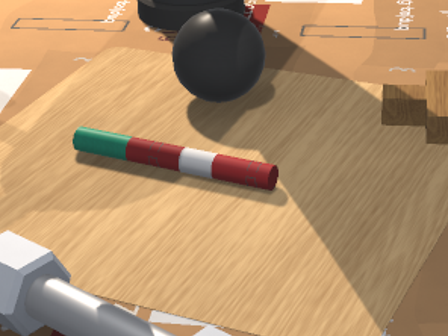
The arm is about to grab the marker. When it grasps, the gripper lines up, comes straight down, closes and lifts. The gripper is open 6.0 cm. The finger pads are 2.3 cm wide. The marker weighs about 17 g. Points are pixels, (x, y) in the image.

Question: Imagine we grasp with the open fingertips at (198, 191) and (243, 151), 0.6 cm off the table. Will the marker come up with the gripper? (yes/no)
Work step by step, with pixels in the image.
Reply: Way in: clear.
The fingers overlap it by 1.0 cm from their tips.
Width at the pads: 1.5 cm
Once gripped, the pads press on it head-on.
Weight: about 17 g
Center of mass: (171, 157), 3.6 cm horizontally from the middle of where it's gripped
The pads can hold that.
Answer: yes
